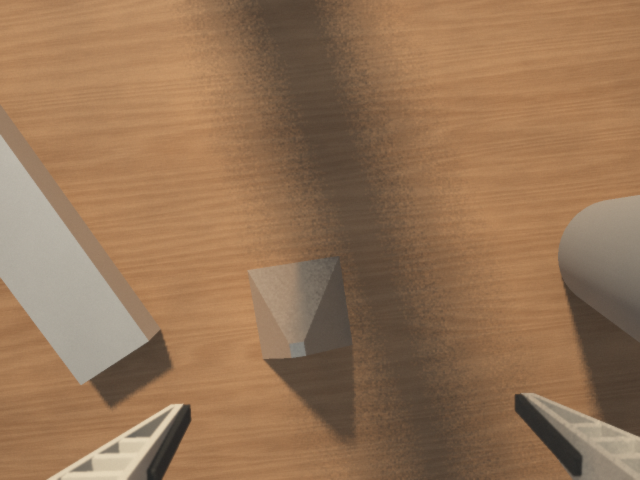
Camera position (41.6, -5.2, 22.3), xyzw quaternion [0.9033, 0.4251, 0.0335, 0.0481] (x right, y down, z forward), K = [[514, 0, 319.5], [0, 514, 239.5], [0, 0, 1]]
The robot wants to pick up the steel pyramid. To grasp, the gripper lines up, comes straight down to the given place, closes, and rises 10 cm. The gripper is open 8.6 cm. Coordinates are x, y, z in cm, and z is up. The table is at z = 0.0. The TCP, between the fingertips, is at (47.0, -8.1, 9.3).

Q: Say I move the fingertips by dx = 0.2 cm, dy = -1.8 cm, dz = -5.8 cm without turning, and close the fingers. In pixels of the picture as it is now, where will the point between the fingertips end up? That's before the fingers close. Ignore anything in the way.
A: (307, 374)

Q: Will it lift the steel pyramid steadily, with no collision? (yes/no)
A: no

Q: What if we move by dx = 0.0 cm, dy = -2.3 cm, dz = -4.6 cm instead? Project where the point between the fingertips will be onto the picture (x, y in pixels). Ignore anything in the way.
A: (293, 389)

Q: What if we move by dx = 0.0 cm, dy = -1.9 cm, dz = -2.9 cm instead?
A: (301, 402)
